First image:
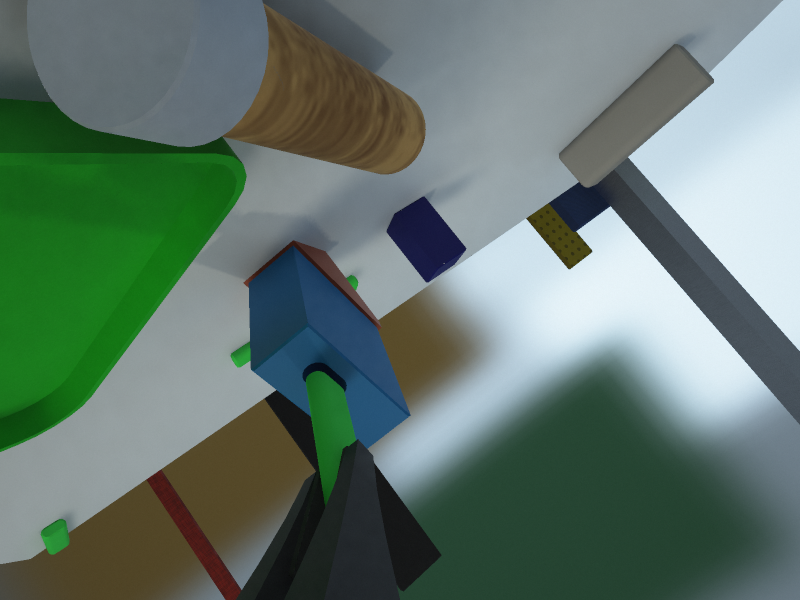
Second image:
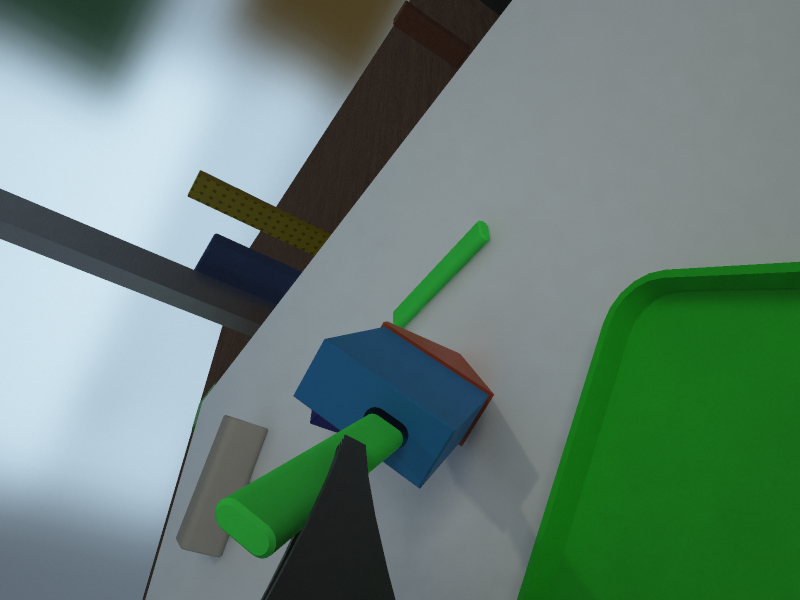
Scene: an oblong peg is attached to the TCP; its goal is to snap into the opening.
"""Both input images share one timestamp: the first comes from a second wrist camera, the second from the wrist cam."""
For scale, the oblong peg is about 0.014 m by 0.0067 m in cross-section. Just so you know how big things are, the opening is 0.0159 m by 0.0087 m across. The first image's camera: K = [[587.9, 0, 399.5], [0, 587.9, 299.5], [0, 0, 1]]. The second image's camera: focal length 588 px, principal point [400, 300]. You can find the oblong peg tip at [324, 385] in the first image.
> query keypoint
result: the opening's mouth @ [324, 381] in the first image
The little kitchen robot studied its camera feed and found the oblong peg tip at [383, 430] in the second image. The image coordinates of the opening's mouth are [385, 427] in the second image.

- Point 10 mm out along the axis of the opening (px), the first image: [329, 401]
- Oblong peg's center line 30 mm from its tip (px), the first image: [339, 454]
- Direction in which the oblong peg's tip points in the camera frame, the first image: [-0.23, -0.47, 0.85]
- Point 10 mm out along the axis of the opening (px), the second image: [373, 435]
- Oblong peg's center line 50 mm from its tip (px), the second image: [307, 483]
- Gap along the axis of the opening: 2.7 mm
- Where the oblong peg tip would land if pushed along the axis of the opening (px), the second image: [386, 428]
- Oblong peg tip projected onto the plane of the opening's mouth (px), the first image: [323, 380]
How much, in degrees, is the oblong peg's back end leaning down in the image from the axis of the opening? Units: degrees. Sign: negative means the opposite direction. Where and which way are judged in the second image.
0
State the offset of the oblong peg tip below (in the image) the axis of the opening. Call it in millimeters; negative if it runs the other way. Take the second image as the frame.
0.3
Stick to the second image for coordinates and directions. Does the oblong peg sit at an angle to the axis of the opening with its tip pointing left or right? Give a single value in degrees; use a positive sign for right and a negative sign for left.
0
